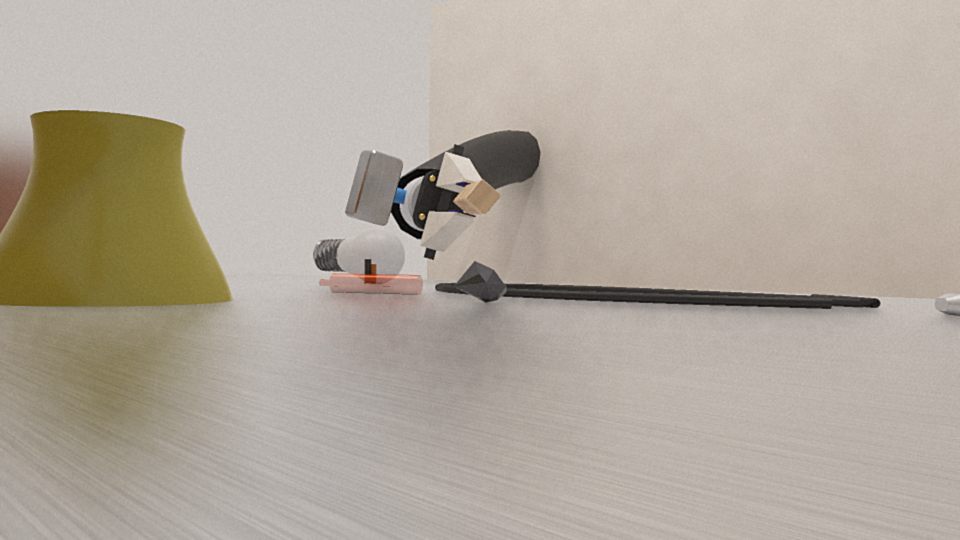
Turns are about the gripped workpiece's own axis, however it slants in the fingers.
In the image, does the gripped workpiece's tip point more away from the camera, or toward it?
Toward
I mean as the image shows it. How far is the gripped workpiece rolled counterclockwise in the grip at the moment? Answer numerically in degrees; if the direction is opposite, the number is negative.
-24
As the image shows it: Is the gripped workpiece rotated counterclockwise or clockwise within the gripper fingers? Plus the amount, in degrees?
24° clockwise
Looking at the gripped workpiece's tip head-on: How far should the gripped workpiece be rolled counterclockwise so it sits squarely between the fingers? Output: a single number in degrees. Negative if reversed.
+24
